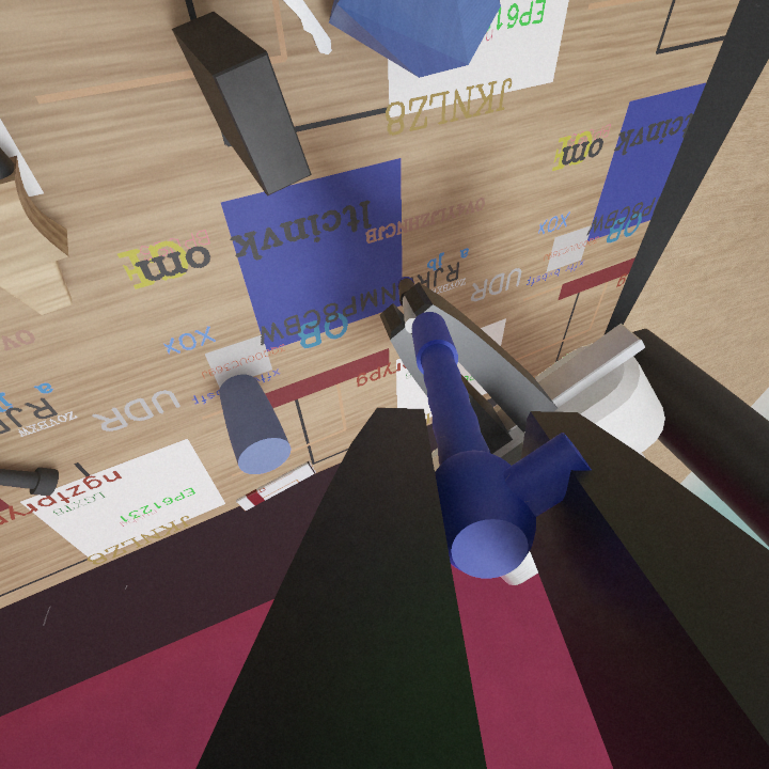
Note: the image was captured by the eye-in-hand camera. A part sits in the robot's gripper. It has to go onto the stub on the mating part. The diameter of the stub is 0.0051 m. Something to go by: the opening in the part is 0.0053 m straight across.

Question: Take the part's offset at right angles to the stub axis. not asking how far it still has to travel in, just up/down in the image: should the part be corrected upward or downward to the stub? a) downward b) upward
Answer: a
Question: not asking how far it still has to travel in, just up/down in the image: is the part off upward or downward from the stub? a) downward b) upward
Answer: b
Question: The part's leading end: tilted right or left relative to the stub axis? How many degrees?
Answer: left, 0.4 degrees
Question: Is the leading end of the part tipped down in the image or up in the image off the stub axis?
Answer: up
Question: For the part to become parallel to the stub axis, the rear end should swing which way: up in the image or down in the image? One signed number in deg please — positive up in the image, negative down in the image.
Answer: +1.8
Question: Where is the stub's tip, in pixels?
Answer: (413, 325)
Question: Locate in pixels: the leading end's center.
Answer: (428, 328)
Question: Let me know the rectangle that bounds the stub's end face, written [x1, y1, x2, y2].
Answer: [405, 318, 421, 333]
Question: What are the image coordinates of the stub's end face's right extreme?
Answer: (421, 325)
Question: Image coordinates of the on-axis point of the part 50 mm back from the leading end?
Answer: (452, 416)
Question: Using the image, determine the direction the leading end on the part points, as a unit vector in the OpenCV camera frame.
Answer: [0.00, -0.40, 0.92]
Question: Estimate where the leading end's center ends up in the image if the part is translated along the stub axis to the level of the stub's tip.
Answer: (422, 306)
